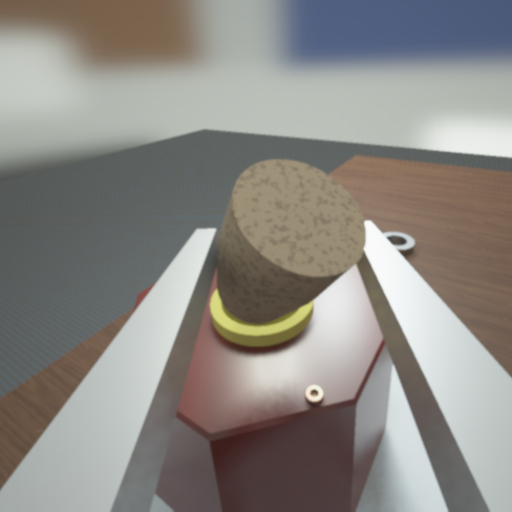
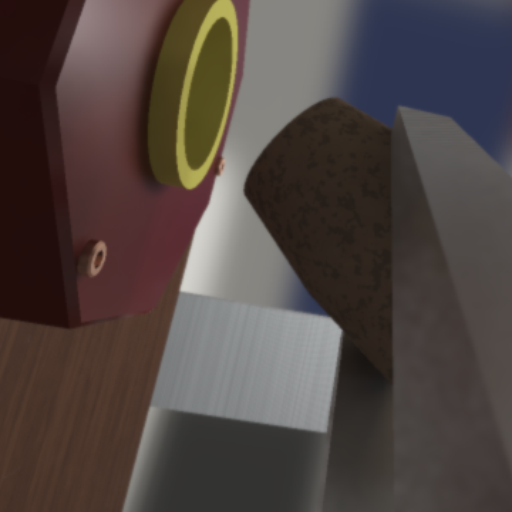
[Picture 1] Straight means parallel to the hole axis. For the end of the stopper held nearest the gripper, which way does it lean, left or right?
right
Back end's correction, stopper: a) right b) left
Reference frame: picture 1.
b
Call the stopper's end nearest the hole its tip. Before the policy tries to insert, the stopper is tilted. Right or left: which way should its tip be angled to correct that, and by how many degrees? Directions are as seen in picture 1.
Right, 19 degrees
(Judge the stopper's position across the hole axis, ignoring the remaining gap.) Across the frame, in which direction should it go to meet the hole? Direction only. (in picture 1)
right
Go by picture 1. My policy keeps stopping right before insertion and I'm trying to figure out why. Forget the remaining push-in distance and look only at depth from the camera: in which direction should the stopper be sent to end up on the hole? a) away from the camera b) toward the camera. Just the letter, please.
a
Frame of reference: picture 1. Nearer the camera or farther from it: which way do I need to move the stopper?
Farther from it.
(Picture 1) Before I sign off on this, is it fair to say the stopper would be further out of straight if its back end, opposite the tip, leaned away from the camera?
No
